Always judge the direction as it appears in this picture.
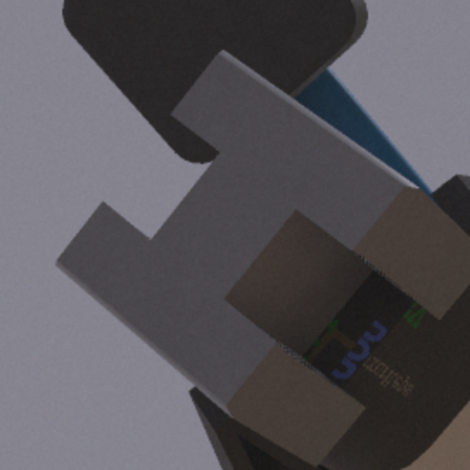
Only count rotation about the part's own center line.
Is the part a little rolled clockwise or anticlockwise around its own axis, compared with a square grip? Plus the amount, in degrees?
14 degrees anticlockwise
